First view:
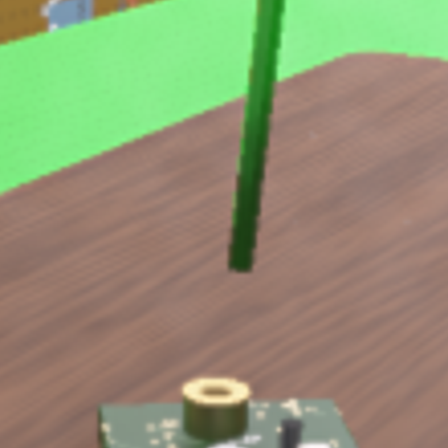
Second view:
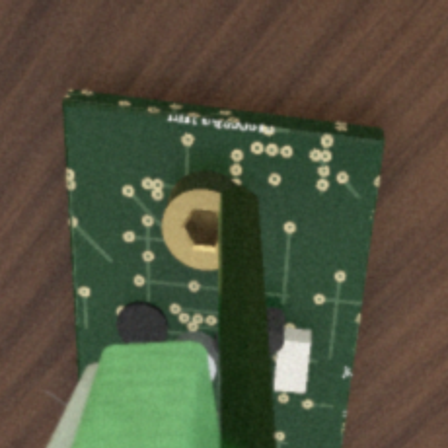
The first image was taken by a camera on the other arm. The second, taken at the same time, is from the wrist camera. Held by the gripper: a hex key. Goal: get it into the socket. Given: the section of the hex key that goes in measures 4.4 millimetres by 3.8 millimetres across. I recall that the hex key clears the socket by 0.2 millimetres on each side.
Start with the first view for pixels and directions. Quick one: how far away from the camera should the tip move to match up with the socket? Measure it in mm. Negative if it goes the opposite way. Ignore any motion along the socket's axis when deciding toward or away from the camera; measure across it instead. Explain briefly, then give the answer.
The first view: tip at [239, 269], socket at [216, 390]
The second view: tip at [238, 203], socket at [204, 230]
Let g be the gap along the axis, d the offset away from the first view's camera, and s the offset to the right in the first view
s ≈ 2.8 mm
In the first view it looks 18.8 mm out along the axis: 0.93 g + 0.37 d = 18.8
In the second view it looks -3.5 mm out along the axis: 0.4 g - 0.92 d = -3.5
Solving: g = 15.9 mm, d = 10.7 mm
Answer: -10.7
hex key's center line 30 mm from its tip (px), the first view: [262, 72]
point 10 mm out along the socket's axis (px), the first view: [218, 329]
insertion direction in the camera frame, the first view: [0.00, 0.88, 0.47]
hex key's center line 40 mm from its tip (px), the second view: [245, 421]
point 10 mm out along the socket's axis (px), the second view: [197, 266]
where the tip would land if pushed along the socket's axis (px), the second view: [246, 150]
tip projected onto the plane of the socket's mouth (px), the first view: [235, 366]
